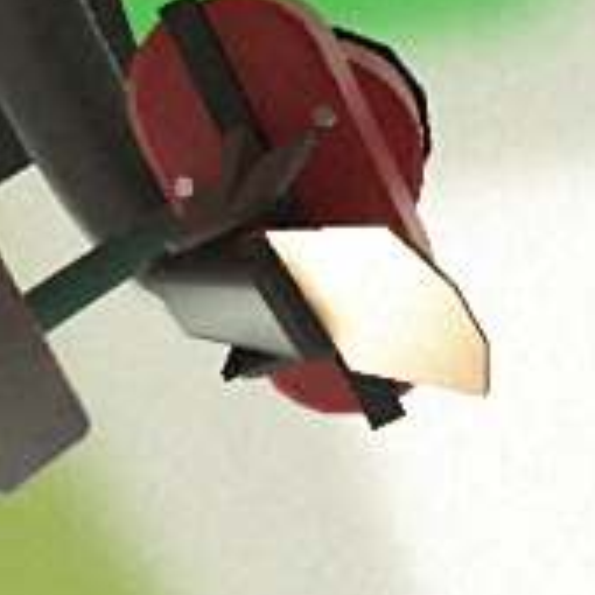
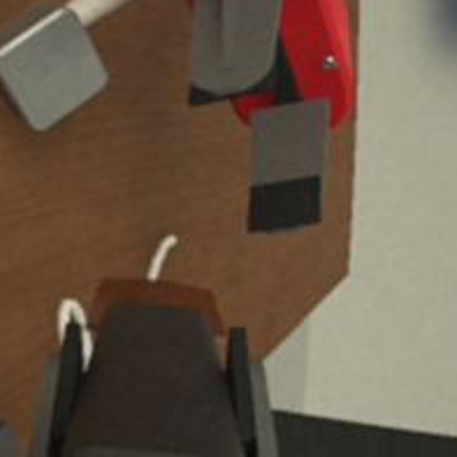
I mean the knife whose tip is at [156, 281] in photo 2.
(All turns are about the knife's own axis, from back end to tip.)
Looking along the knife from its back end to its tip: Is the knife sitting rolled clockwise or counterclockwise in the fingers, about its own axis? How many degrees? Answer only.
Clockwise, 5°
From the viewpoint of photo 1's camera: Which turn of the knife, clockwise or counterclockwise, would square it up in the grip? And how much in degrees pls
Clockwise, 5°
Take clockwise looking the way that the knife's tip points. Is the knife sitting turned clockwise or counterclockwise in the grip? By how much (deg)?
Clockwise, 5°
